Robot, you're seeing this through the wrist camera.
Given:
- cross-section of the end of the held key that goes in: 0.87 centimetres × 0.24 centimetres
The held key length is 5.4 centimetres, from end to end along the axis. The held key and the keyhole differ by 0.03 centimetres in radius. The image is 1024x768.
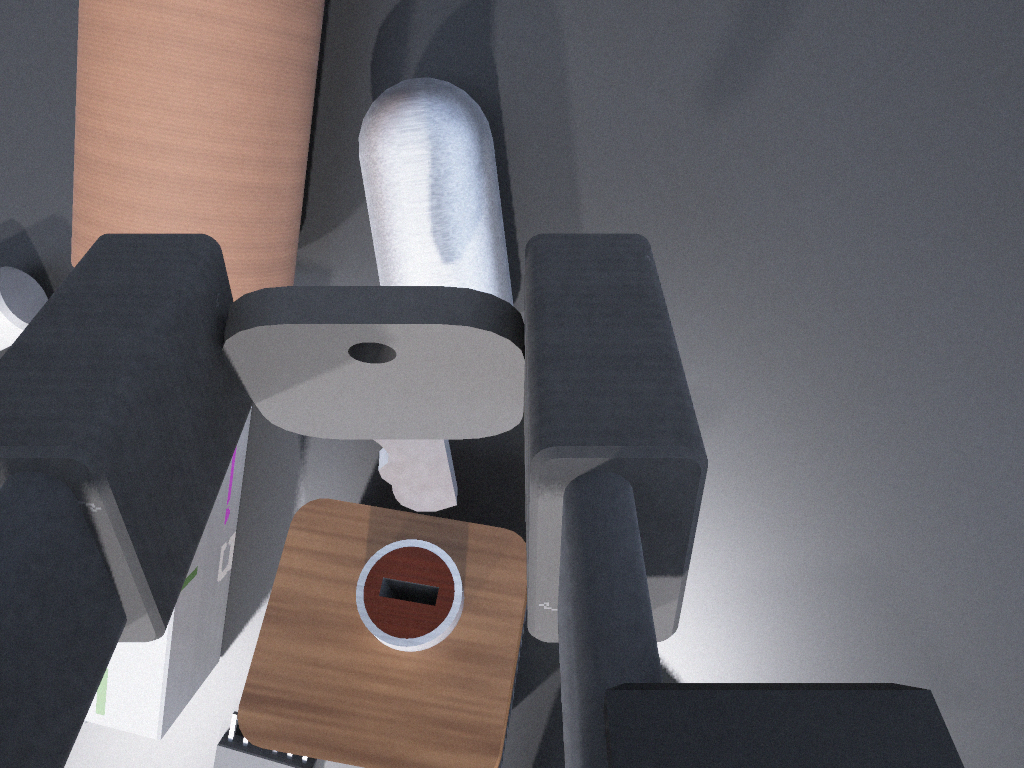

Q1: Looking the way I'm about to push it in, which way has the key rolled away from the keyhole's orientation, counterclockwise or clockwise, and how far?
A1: Counterclockwise, 10°.
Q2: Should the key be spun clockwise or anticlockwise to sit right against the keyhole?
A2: clockwise
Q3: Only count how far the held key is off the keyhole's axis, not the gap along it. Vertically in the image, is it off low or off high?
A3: High
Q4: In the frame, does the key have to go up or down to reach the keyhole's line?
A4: It has to go down in the frame.
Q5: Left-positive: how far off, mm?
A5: -4.9 mm
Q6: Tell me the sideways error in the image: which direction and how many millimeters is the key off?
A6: Right, 4.9 mm
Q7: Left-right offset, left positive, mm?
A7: -4.9 mm
